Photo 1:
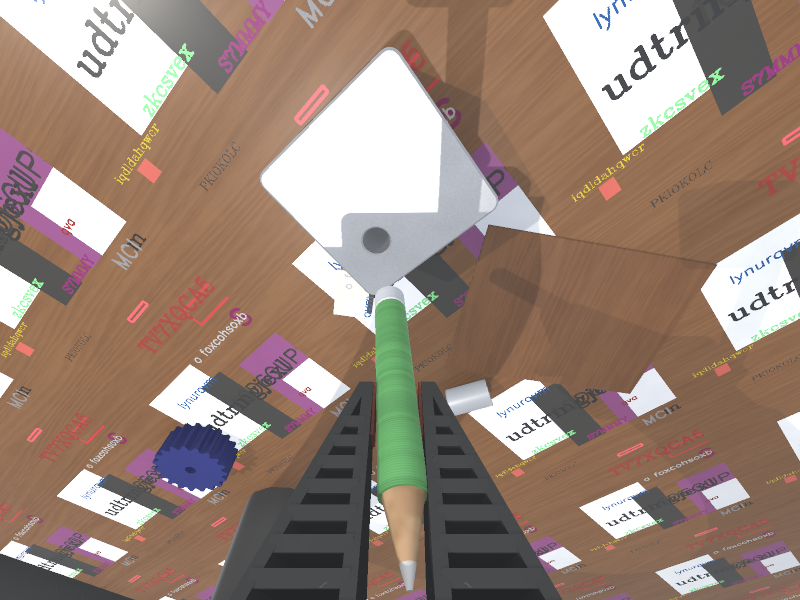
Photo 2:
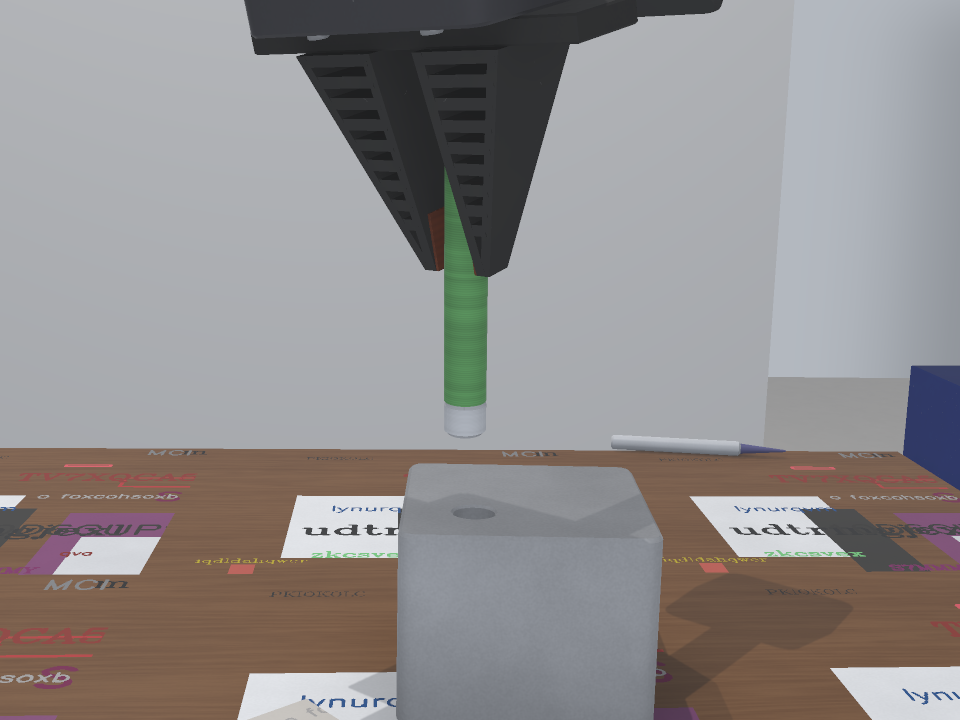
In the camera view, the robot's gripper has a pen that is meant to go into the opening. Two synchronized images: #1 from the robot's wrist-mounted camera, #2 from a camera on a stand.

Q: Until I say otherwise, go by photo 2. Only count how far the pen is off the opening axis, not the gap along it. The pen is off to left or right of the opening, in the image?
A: Left
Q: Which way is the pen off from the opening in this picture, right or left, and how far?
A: Left, 3.0 mm
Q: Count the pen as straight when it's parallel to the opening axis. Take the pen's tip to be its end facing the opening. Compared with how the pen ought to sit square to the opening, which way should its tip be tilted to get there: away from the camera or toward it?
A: Toward it
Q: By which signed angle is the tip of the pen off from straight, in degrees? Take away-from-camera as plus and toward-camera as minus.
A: +7°
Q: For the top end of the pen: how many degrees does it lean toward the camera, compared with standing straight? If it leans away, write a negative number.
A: +7°
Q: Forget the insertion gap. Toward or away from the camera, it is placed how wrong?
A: Too much toward the camera
